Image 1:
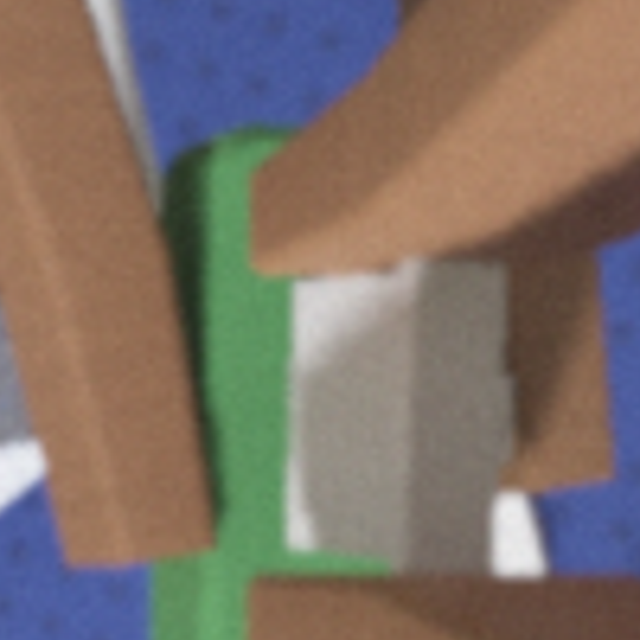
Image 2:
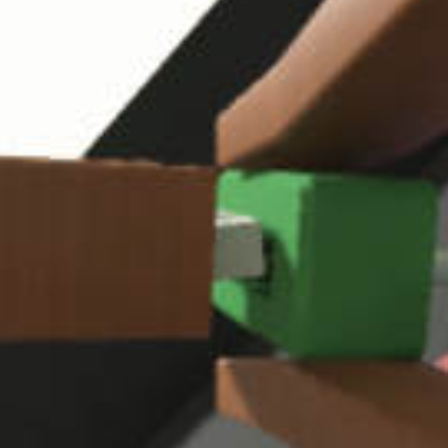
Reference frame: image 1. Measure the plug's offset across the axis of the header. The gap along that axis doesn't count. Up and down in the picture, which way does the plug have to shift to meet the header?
Up
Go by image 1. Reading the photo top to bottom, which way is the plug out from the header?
Toward the bottom
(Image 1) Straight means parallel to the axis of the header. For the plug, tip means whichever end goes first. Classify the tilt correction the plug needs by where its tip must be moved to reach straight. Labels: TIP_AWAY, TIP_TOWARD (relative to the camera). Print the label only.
TIP_AWAY
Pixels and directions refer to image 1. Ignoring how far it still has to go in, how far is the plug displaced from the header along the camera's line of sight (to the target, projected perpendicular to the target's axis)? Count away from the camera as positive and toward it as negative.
-3 mm
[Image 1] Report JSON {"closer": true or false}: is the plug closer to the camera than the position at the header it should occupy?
{"closer": true}
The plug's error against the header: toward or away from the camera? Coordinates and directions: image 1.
Toward
